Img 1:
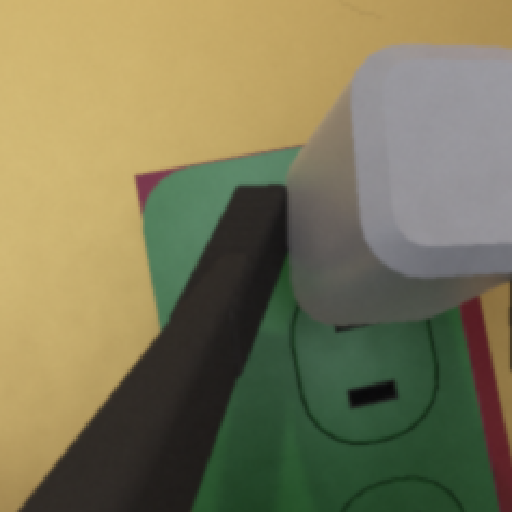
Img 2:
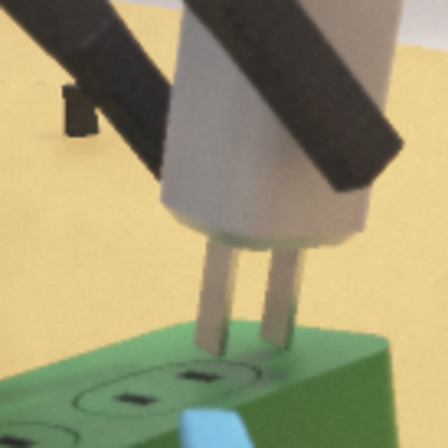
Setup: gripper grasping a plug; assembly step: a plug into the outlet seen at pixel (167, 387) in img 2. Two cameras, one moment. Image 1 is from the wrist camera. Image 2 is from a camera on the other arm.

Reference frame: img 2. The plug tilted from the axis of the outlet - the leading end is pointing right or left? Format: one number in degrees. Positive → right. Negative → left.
-14
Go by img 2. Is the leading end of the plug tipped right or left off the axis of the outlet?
Left
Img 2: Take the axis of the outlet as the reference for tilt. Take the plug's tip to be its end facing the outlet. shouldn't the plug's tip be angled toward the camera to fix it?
yes
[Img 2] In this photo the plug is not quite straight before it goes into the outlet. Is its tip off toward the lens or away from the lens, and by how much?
Away from the lens, 5°
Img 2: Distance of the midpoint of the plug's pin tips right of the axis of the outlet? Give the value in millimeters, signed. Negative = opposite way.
+11.9
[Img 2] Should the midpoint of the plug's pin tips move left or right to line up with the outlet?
Left
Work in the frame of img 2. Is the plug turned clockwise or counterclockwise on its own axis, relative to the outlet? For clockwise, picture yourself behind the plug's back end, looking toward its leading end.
Clockwise
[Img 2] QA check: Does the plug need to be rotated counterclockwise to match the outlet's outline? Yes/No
Yes
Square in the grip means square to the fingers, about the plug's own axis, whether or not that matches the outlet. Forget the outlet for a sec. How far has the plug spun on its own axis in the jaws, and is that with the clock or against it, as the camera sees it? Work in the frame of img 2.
6 degrees against the clock
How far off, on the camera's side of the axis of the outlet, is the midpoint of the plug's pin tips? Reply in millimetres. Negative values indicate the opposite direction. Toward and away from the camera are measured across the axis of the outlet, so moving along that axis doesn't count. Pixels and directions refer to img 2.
-11.6
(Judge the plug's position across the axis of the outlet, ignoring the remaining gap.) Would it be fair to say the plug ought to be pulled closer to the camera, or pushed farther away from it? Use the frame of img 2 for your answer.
pulled
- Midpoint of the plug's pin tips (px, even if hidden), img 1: (341, 257)
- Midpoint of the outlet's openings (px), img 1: (365, 355)
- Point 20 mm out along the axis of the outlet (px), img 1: (370, 365)
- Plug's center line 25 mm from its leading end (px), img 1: (379, 226)
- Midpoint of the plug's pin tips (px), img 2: (242, 347)
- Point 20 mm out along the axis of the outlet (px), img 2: (150, 254)
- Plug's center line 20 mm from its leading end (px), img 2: (260, 221)
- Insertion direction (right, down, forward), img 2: [0.13, 0.96, 0.24]
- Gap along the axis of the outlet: 1.7 mm
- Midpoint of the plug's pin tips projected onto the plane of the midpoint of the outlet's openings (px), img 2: (243, 358)
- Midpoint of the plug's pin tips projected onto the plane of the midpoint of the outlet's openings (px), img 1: (341, 257)
